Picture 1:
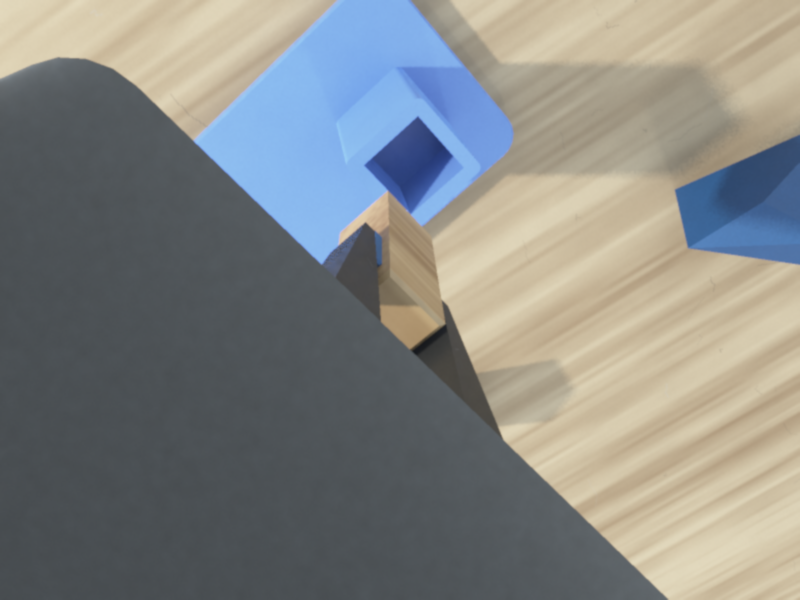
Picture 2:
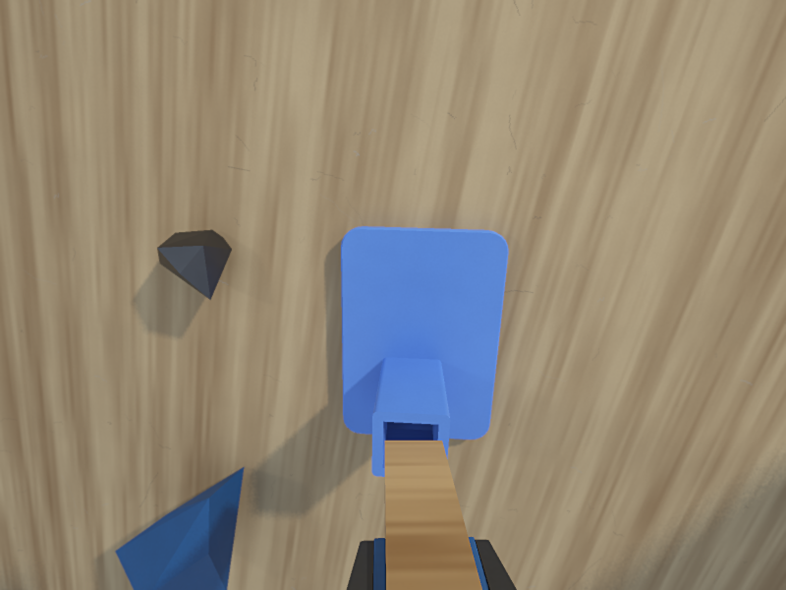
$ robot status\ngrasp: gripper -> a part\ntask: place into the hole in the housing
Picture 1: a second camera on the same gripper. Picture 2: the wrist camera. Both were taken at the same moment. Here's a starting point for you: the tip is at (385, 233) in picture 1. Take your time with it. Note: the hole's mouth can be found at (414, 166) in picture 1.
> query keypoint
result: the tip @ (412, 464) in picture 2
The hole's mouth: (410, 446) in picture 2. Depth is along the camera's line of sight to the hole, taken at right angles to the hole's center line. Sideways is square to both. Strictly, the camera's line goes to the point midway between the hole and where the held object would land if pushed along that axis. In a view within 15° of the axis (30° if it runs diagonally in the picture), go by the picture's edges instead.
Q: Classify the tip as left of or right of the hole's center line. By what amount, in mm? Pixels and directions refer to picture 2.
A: Right, 0.8 mm
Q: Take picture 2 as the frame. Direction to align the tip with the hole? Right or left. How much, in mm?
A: Left, 0.8 mm
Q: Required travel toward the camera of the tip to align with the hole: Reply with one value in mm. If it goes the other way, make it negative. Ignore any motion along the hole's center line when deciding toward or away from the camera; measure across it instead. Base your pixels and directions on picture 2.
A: -13.1
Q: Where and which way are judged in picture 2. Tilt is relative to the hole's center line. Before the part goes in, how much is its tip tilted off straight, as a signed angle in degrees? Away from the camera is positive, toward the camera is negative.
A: +4°
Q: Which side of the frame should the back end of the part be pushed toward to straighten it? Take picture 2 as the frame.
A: Left
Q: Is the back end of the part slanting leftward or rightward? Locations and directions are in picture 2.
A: It slants rightward.
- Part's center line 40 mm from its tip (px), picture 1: (387, 308)
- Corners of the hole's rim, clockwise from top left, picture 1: (363, 165), (418, 115), (464, 167), (410, 214)
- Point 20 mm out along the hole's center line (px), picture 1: (426, 191)
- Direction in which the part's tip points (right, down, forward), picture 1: [-0.03, -0.43, 0.90]
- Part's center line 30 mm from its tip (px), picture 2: (425, 565)
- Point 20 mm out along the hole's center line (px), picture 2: (409, 492)
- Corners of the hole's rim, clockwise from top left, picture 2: (383, 421), (438, 424), (435, 471), (382, 467)
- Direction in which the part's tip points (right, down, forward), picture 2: [-0.03, -0.20, 0.98]
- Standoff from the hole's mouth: 24.1 mm
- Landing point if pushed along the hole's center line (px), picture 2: (412, 412)
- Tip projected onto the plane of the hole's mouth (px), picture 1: (375, 199)
